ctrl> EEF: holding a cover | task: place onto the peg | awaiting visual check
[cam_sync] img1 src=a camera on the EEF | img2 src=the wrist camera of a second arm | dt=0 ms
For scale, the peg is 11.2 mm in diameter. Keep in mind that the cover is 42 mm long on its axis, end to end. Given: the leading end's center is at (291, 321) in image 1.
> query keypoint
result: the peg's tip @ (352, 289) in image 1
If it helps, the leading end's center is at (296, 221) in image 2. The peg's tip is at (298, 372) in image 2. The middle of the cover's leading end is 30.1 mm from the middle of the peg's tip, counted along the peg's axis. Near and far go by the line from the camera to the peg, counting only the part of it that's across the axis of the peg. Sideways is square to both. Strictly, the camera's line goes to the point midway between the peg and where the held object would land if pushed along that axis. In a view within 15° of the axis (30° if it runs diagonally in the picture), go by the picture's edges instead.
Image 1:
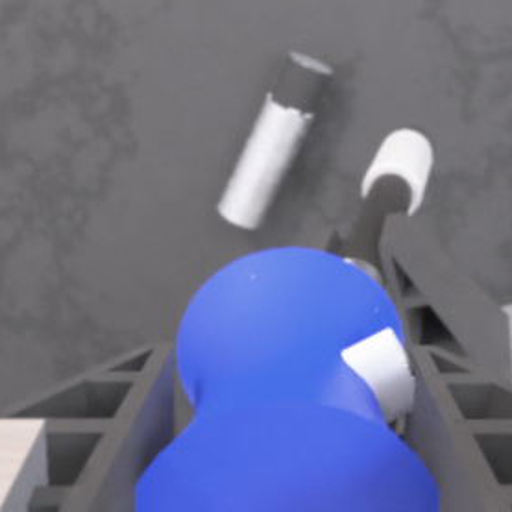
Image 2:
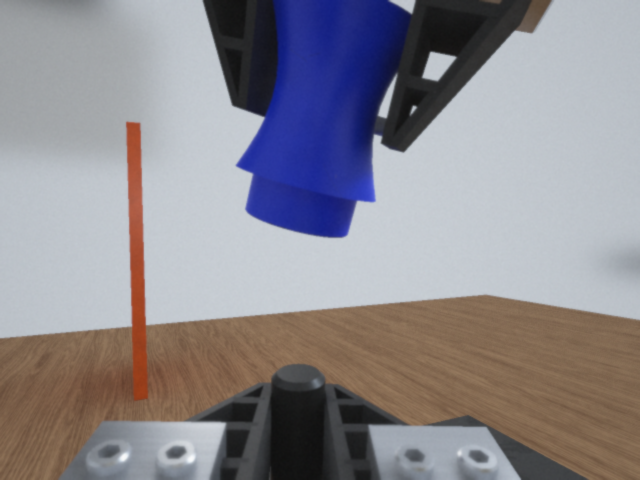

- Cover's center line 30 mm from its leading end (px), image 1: (288, 461)
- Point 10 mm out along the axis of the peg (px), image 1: (342, 315)
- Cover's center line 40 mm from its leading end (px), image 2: (345, 26)
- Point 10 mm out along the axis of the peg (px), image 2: (299, 325)
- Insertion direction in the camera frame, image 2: [-0.03, 0.99, 0.15]
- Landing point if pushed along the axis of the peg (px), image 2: (294, 354)
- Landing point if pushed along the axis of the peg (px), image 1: (333, 242)
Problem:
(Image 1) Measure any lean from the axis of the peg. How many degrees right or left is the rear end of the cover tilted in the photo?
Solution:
13° right.
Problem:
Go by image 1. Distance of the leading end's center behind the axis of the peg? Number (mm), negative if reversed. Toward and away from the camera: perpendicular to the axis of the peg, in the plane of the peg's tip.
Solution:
-7
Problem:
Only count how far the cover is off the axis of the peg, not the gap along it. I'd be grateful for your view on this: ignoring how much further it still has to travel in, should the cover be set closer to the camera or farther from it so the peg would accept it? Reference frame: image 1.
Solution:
farther
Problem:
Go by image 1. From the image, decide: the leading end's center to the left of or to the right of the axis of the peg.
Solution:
Left
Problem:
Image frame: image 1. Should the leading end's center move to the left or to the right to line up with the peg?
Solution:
Right
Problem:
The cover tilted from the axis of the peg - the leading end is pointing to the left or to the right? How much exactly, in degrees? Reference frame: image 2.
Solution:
Left, 13 degrees
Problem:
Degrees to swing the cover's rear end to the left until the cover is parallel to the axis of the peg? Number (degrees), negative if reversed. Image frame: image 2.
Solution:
13
